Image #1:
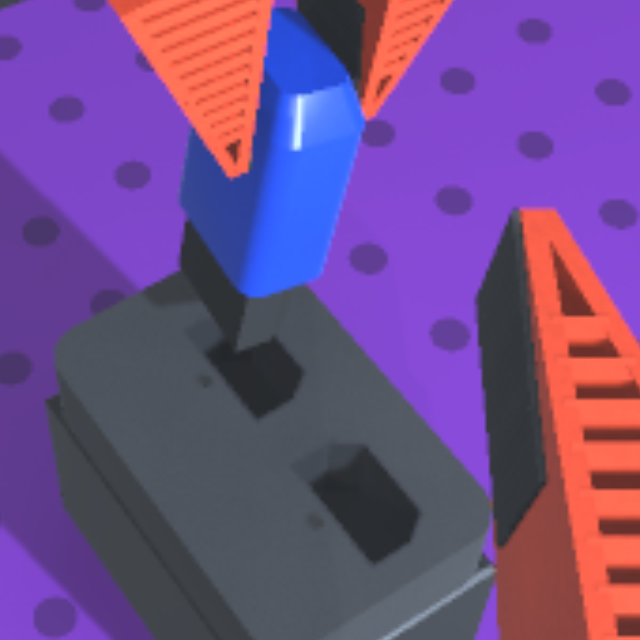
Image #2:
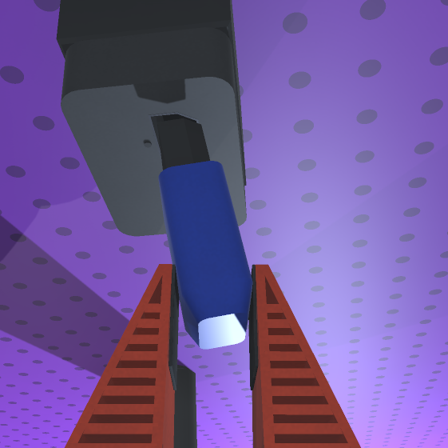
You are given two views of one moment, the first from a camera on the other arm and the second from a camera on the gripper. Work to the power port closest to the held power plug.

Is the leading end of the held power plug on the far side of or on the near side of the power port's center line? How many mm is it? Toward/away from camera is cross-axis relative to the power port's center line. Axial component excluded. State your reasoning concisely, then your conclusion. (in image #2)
Image #2: tip at [181, 146], power port at [178, 140]
Image #1: tip at [234, 298], power port at [250, 358]
Let g be the gap along the axis, d the offset away from image #2's camera, and s the offset to the right in image #2
s ≈ 0.5 mm
In image #2 it looks 1.3 mm out along the axis: 0.76 g + 0.65 d = 1.3
In image #1 it looks 9.5 mm out along the axis: 0.55 g - 0.74 d + 0.39 s = 9.5
Solving: g = 7.6 mm, d = -6.9 mm
Answer: 6.9 mm to the near side

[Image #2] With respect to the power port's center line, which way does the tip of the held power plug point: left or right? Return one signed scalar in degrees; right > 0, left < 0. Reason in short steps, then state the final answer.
Tip at [181, 146]
50 mm back along its center line: [220, 321]
If it were straight, that would be at [183, 326]
The difference has a component of 37.0 px right
At about 4.55 px/mm, that's 37.0 / 4.55 = 8.1 mm
Its back end leans asin(8.1 / 50) = 9° that way, so its tip points left
Answer: -9

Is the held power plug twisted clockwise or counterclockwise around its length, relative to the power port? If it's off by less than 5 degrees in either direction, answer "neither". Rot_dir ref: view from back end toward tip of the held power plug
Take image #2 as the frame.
clockwise
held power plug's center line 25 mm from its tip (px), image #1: [259, 191]
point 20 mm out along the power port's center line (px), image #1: [252, 286]
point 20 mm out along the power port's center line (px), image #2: [179, 202]
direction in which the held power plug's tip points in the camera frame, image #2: [-0.20, -0.88, 0.42]
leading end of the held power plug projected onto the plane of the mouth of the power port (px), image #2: [180, 122]
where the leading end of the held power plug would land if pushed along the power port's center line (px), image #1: [234, 325]
